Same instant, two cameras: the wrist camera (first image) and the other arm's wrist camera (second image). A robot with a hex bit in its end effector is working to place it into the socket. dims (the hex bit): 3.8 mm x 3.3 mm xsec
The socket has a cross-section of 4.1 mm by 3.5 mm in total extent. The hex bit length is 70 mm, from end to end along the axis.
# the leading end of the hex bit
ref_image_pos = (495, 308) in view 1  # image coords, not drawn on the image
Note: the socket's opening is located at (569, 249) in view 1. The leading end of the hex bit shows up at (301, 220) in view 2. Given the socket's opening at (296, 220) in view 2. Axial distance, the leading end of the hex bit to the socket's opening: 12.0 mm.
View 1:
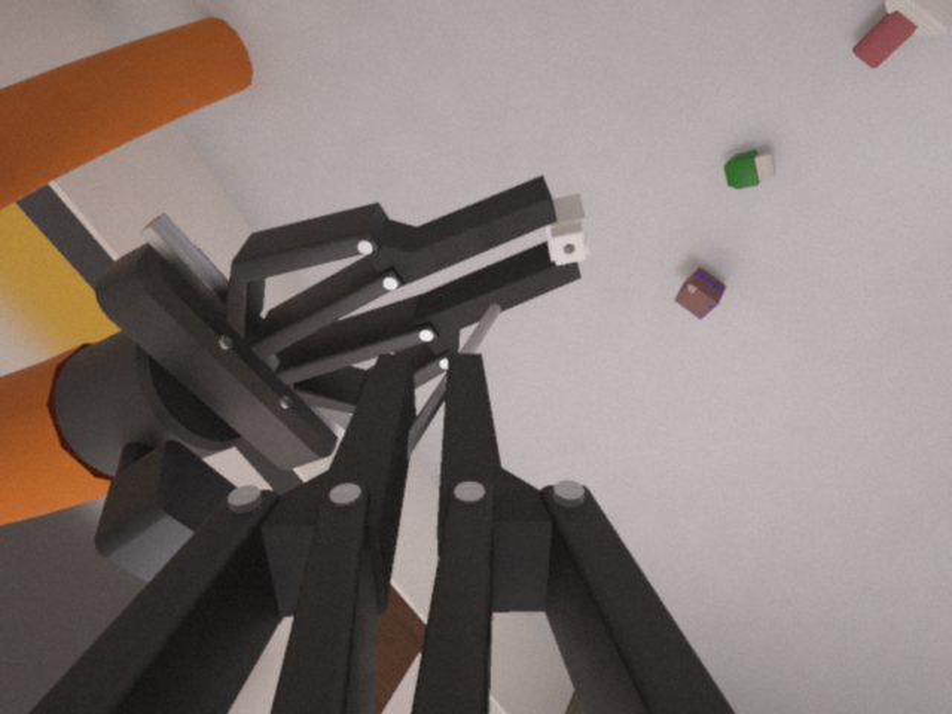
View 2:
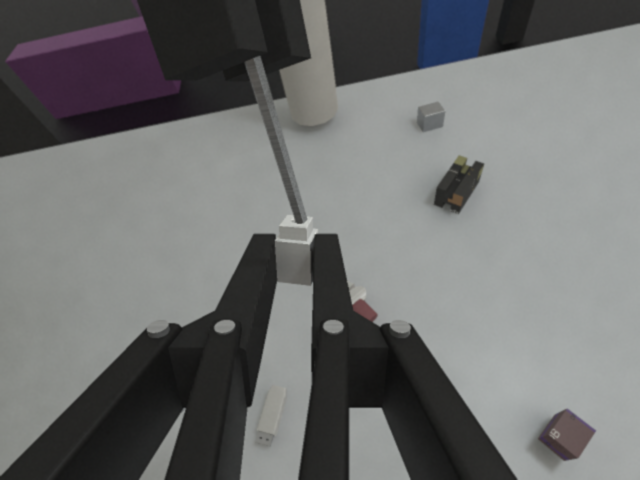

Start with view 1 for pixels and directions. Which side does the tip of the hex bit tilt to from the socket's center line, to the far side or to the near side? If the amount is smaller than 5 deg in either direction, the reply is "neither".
far side
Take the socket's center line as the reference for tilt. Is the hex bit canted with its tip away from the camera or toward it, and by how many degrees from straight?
Tip away from the camera, 6°
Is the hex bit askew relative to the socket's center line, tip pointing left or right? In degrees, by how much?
17 deg right
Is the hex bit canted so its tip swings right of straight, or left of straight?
Right
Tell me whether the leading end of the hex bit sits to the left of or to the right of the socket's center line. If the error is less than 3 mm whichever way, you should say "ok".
left
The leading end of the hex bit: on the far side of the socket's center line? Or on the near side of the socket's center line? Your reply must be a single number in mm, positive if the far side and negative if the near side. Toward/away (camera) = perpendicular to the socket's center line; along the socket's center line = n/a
12.3
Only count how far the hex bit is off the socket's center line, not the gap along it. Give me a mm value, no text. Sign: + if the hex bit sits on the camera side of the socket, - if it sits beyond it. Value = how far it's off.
-12.3
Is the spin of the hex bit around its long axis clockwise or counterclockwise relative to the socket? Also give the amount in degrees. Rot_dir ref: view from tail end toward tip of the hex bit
Hard to tell from this view: somewhere between 21 deg clockwise and 8 deg counterclockwise. I'd look again from closer, or from another side.
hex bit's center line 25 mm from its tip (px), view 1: (467, 352)
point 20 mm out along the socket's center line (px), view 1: (575, 284)
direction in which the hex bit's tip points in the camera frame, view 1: [0.34, -0.56, 0.76]
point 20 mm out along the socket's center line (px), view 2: (294, 167)
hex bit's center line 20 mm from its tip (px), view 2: (282, 159)
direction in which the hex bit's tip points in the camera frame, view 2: [0.20, 0.74, 0.65]
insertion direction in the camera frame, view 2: [0.01, 0.89, 0.46]
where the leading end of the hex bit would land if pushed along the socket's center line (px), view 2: (302, 257)
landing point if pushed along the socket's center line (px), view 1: (496, 287)
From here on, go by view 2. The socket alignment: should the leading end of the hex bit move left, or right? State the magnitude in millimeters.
1.7 mm left
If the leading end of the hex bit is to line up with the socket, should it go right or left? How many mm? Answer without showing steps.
1.7 mm left
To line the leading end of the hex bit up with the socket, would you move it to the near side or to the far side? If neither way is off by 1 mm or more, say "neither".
far side
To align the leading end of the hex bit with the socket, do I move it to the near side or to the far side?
far side
